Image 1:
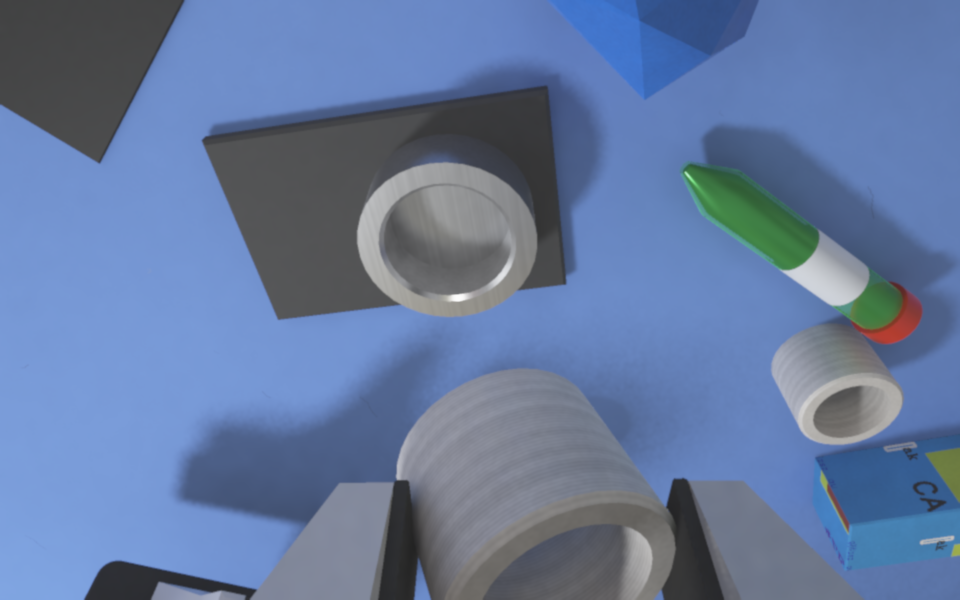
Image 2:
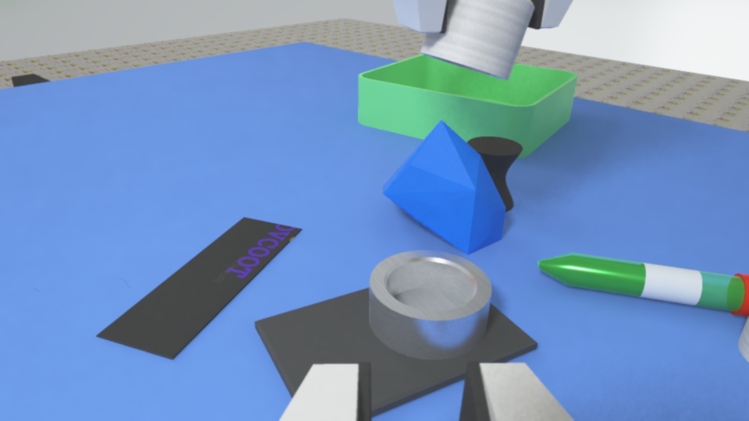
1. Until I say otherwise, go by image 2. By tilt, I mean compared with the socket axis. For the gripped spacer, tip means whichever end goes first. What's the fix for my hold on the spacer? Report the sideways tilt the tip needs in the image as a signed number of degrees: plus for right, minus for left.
14°

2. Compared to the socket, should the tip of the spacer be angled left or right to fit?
Right.

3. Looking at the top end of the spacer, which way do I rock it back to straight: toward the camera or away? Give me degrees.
Toward the camera, 14°

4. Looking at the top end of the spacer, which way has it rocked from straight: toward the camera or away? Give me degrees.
Away from the camera, 14°

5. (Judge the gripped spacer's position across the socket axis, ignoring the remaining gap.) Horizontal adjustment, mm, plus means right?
-4.8 mm

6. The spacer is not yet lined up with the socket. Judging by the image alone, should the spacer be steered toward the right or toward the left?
Toward the left

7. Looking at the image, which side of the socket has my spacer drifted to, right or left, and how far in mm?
Right, 4.8 mm

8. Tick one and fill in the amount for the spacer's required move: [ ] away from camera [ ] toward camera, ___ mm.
Toward camera, 14.7 mm
